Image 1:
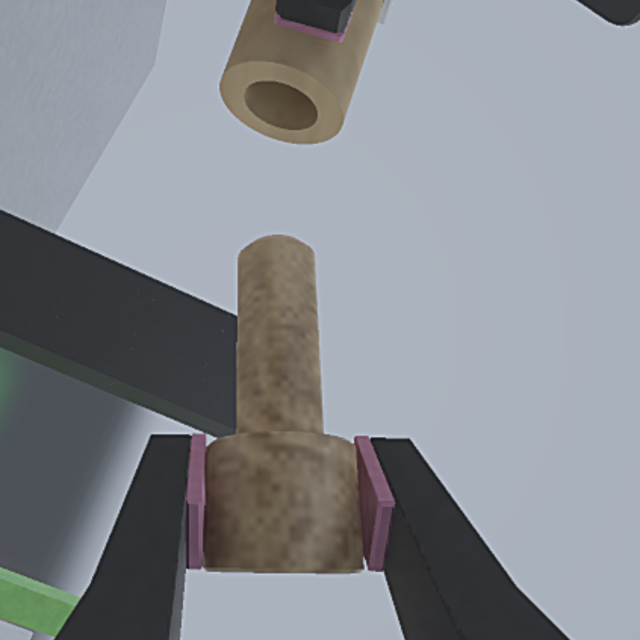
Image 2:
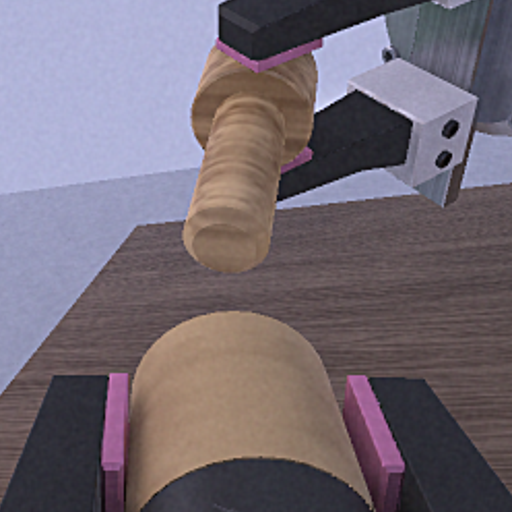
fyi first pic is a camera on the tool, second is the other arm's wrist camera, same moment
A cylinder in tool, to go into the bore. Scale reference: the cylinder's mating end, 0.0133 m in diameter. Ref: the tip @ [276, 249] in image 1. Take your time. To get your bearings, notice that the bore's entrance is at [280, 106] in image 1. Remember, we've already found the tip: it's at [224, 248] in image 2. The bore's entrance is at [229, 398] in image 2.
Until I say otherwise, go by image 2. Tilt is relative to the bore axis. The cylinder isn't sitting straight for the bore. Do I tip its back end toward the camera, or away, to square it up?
Away

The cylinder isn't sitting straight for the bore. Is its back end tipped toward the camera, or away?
Toward

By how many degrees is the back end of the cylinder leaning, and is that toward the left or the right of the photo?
14.6°, toward the right.

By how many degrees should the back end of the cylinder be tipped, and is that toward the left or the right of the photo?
14.6°, toward the left.

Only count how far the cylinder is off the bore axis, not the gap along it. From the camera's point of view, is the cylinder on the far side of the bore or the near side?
The near side

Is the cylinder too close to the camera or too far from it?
Too close
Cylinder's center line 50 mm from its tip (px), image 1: [282, 557]
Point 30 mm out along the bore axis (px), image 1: [228, 253]
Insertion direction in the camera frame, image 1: [0.32, -0.93, 0.17]
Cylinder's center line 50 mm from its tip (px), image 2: [259, 80]
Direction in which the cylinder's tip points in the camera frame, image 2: [-0.21, 0.65, -0.73]
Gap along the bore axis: 0.027 m
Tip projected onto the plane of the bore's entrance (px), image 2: [241, 342]
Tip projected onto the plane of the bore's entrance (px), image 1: [321, 115]

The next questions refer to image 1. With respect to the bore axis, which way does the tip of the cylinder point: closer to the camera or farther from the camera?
Farther

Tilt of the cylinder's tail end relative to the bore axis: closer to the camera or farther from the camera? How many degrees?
Closer, 14.0 degrees
